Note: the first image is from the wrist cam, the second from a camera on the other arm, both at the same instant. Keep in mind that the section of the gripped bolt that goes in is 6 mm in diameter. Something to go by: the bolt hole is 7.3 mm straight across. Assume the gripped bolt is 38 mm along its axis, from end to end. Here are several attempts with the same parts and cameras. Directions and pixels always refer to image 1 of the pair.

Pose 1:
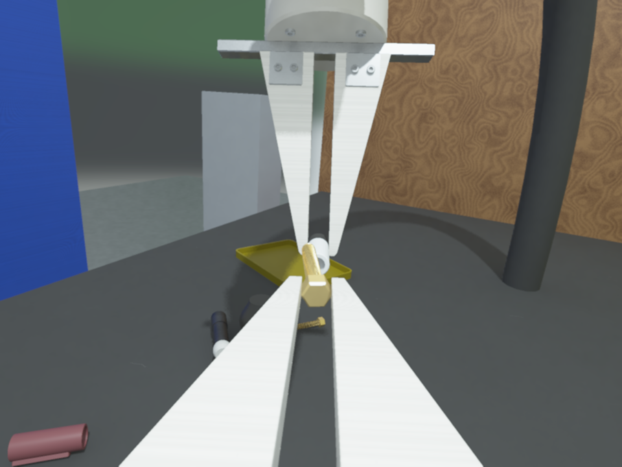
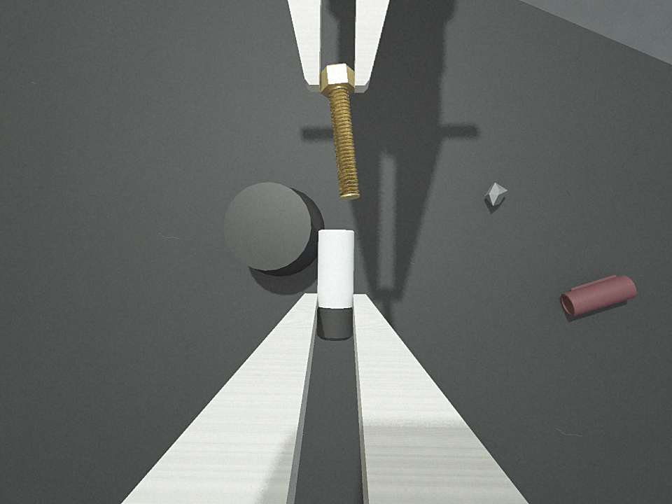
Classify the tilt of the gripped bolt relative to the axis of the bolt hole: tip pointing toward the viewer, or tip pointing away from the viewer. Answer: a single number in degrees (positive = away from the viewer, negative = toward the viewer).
-5
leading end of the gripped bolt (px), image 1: (308, 249)
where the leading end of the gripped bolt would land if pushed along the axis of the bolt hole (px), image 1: (309, 242)

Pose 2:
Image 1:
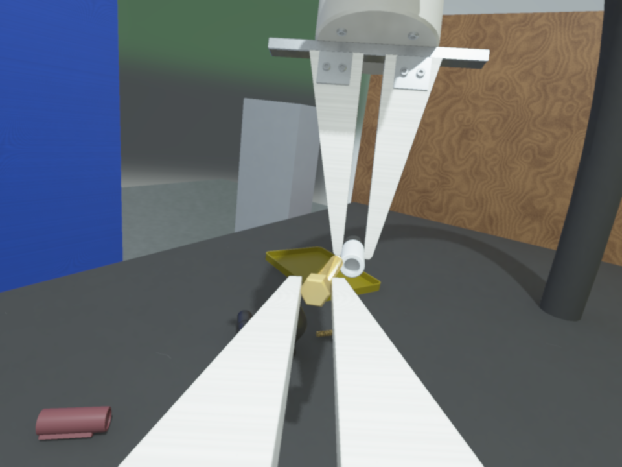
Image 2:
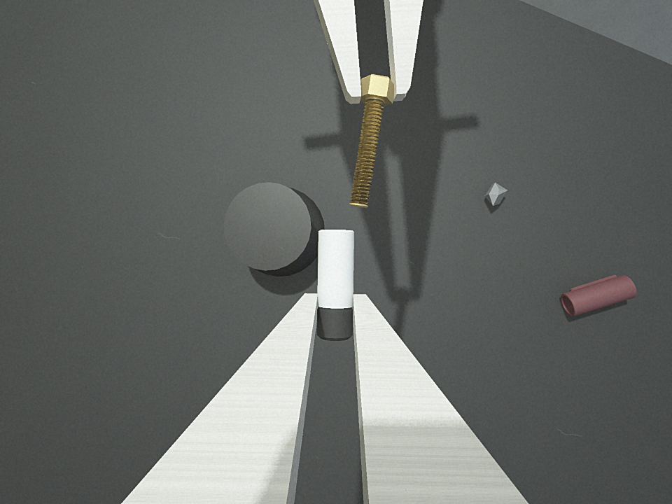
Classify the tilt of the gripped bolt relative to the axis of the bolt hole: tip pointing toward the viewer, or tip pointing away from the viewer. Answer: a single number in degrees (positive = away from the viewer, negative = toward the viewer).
+2
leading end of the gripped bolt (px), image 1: (336, 262)
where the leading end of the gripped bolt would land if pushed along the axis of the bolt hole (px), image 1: (337, 256)

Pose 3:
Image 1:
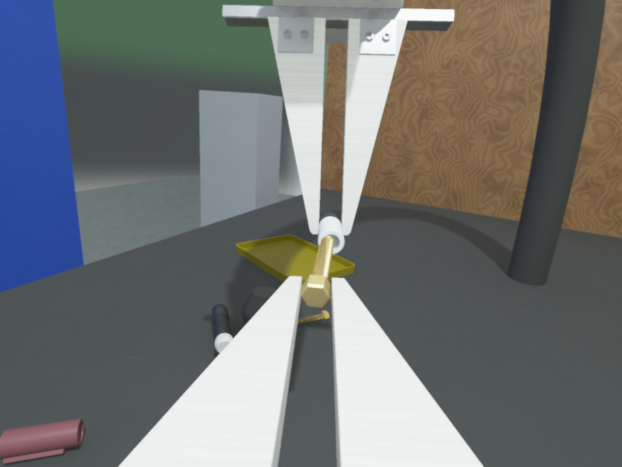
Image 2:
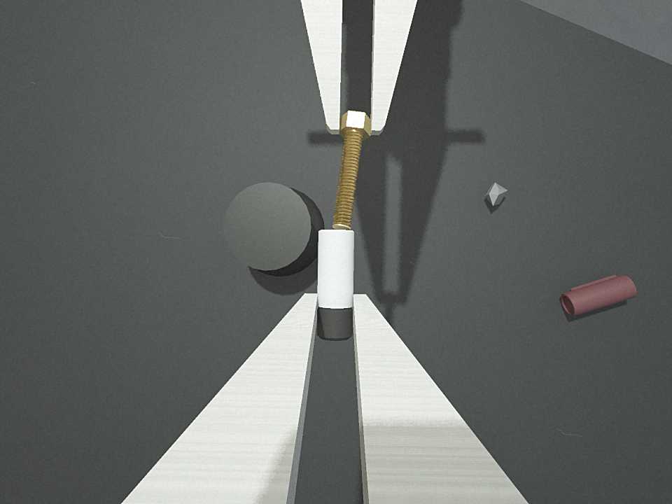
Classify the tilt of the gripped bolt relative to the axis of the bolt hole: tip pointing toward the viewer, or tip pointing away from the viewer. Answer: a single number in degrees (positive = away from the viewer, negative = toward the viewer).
-11
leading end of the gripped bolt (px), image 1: (327, 242)
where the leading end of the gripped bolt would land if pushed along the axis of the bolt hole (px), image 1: (327, 241)

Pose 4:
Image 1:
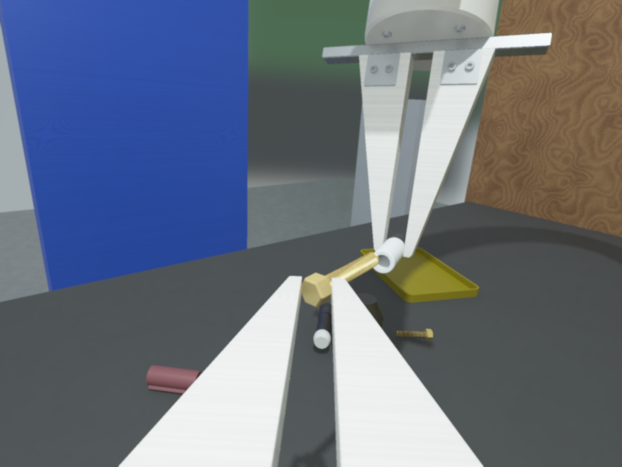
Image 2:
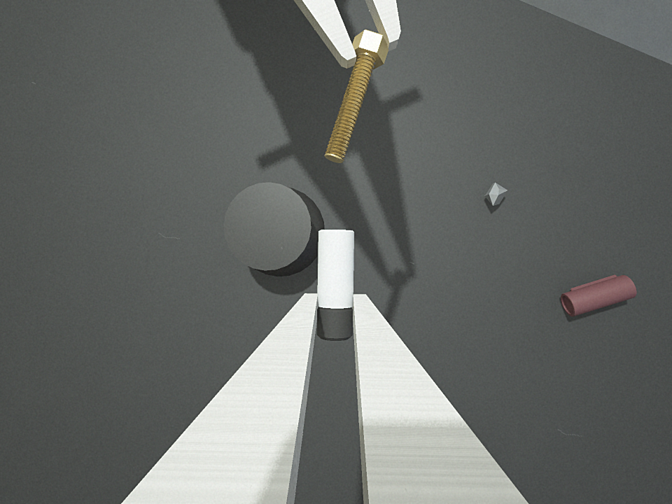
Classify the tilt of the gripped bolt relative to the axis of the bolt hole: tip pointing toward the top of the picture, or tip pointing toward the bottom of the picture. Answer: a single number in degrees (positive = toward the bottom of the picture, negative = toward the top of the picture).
-4
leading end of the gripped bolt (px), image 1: (373, 259)
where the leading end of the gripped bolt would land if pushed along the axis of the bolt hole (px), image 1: (386, 245)

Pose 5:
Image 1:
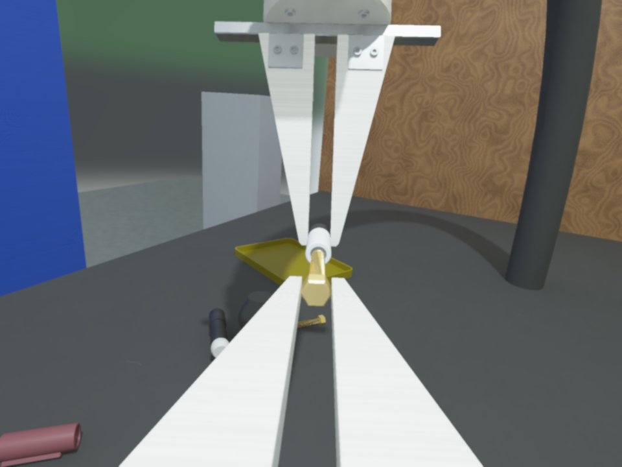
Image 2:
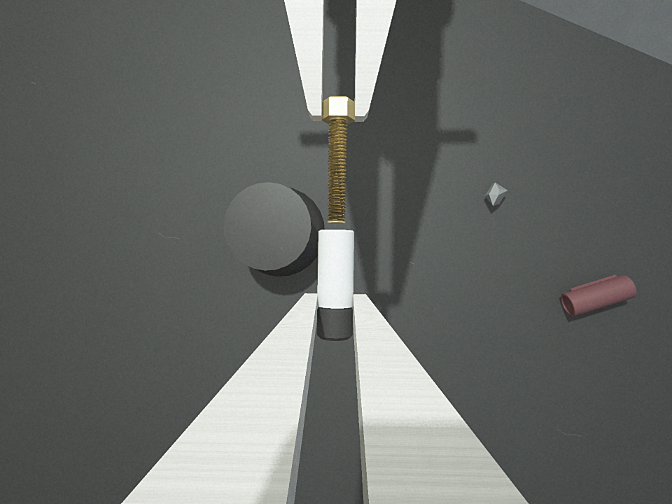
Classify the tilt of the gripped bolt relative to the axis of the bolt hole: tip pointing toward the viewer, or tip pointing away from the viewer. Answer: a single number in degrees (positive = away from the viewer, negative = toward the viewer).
0
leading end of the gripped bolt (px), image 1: (318, 256)
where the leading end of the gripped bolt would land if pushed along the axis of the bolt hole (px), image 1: (318, 254)

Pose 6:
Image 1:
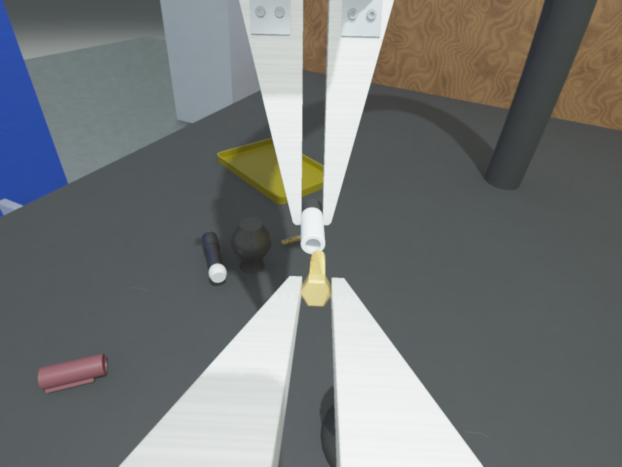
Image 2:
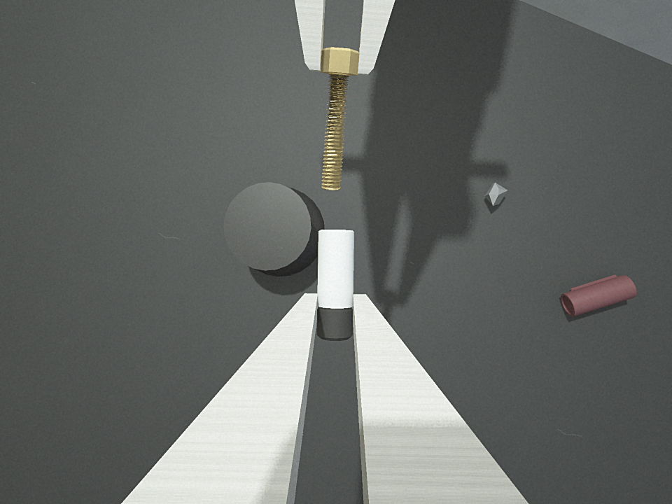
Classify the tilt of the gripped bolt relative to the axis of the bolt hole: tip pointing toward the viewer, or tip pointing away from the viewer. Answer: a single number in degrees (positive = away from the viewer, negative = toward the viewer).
+20
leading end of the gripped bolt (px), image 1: (318, 256)
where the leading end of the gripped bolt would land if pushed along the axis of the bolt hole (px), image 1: (317, 238)
